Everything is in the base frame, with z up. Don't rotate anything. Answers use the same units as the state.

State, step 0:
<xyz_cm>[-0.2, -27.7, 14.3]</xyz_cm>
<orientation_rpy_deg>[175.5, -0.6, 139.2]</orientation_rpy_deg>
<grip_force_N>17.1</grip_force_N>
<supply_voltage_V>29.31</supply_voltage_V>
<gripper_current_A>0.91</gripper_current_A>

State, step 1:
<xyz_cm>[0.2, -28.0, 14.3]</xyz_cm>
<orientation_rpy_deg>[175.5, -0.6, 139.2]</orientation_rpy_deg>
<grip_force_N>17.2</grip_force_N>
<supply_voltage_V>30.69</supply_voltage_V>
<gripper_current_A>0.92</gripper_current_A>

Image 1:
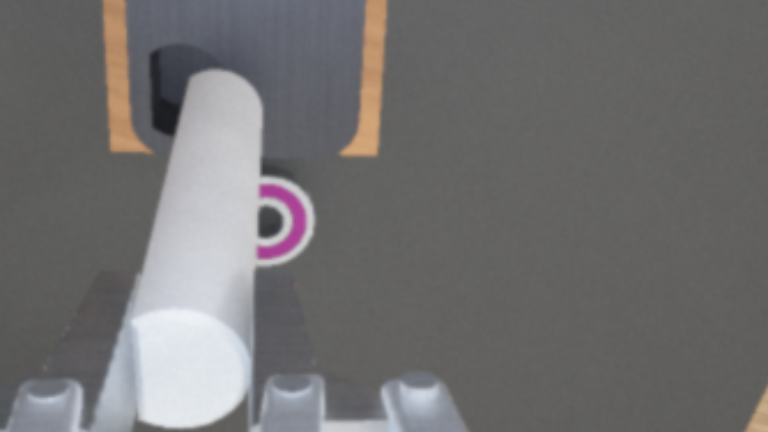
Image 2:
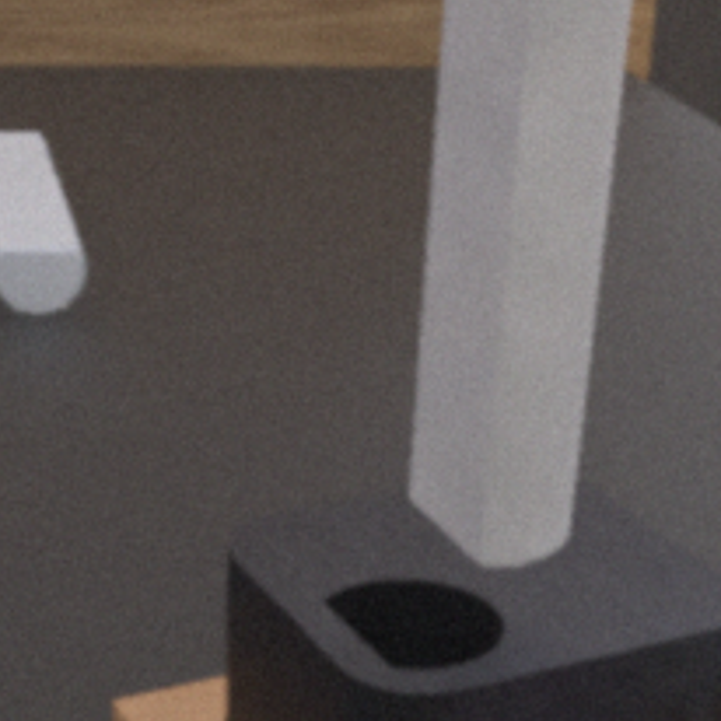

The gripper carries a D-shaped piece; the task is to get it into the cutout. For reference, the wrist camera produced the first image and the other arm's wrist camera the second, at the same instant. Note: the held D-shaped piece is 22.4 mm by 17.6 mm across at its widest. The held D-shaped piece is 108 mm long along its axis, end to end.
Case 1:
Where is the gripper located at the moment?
[0.2, -28.0, 14.3]

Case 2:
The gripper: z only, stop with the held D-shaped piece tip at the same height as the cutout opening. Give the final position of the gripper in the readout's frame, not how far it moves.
[0.2, -28.0, 13.0]

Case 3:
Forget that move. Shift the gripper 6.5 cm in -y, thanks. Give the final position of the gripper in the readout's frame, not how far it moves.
[0.2, -34.5, 14.3]

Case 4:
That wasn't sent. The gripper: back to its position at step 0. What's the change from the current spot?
[-0.4, 0.3, 0.0]
